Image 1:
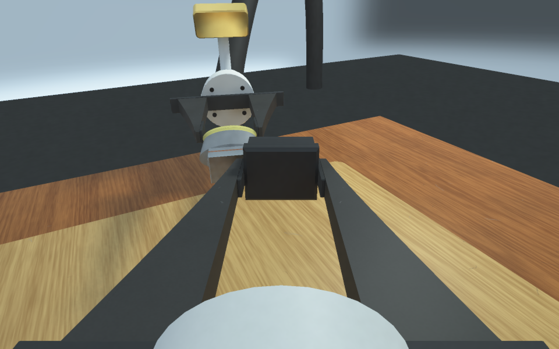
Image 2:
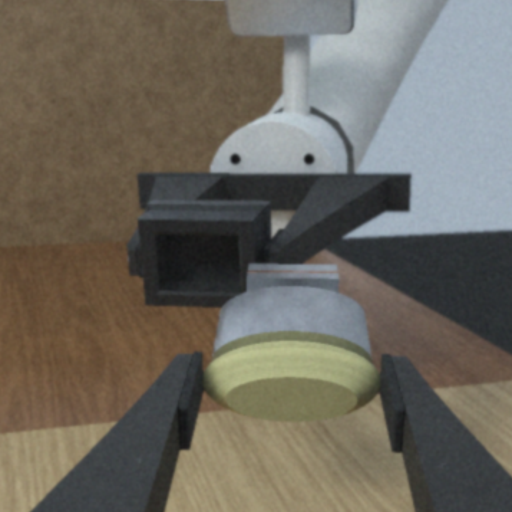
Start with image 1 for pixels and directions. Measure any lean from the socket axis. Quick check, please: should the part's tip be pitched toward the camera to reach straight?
No
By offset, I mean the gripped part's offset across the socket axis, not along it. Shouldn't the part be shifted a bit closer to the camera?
Yes
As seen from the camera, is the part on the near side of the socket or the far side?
far
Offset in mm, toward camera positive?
-12.9 mm
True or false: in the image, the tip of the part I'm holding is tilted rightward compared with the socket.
True
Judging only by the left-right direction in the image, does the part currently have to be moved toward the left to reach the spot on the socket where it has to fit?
No
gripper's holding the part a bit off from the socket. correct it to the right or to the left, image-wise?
to the right
